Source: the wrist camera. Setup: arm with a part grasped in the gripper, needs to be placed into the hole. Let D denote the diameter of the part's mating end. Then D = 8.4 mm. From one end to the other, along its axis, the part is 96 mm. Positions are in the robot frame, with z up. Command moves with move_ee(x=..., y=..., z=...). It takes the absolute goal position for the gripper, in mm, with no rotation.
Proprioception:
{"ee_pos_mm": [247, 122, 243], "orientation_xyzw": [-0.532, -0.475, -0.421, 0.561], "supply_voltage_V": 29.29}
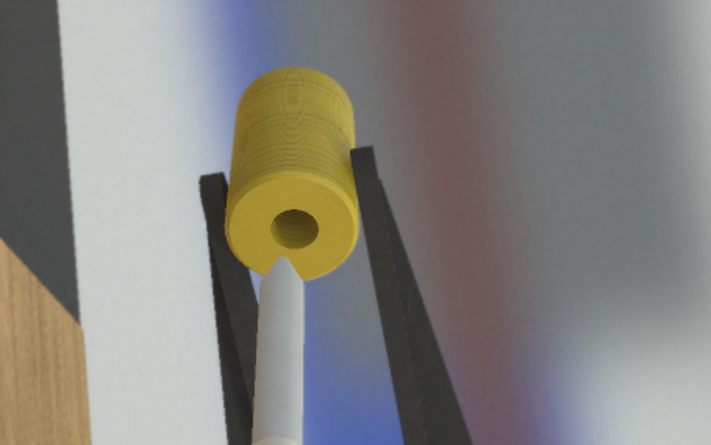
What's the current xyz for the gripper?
[247, 122, 243]
